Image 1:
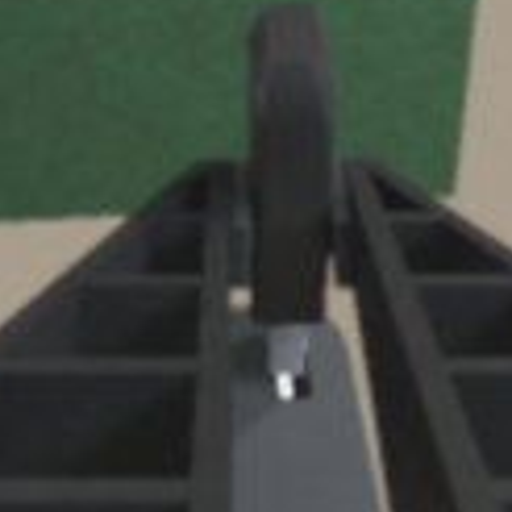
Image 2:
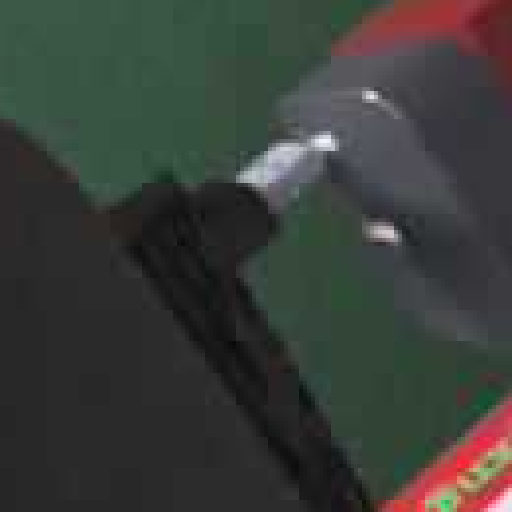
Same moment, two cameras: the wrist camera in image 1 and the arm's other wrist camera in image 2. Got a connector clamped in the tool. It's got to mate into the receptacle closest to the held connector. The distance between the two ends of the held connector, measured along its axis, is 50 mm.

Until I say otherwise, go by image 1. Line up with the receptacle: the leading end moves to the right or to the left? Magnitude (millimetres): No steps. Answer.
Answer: 0.6 mm right
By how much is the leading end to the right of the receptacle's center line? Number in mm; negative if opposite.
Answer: -0.6
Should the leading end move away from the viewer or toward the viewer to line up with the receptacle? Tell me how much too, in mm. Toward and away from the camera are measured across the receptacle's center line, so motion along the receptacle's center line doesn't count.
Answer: 1.9 mm toward
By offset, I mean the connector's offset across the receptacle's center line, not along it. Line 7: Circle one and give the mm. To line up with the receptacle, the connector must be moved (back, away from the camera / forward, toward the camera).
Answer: Forward, toward the camera, 1.9 mm
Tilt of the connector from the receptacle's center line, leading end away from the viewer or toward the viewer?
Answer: Away
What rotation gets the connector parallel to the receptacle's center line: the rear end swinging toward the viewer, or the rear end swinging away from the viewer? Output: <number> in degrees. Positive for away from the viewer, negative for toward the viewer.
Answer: 3
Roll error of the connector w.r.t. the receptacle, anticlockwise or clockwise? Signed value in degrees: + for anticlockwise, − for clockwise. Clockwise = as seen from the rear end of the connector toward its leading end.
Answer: -5
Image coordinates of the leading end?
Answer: [285, 340]
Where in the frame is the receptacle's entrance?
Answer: [289, 363]
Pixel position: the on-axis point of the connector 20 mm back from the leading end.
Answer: [287, 230]
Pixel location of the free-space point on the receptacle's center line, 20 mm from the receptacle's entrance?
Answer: [292, 248]
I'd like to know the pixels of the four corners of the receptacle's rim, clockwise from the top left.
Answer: [265, 331], [301, 328], [313, 398], [275, 400]
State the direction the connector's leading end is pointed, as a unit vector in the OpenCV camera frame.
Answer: [0.01, 0.77, 0.64]
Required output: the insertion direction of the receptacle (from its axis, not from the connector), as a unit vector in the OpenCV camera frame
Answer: [0.00, 0.80, 0.60]
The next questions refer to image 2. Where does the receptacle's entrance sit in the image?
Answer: [318, 143]
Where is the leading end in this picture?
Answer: [304, 154]
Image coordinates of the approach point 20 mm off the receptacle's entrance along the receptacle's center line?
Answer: [218, 223]
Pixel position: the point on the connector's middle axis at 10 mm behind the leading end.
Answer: [256, 194]
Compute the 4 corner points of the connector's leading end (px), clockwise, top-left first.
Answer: [279, 141], [314, 143], [330, 167], [294, 164]
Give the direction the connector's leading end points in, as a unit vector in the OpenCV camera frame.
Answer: [0.76, -0.61, 0.22]
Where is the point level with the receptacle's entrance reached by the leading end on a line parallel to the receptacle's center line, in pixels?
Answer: [314, 145]
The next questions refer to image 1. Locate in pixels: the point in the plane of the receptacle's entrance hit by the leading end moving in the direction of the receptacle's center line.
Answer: [284, 352]
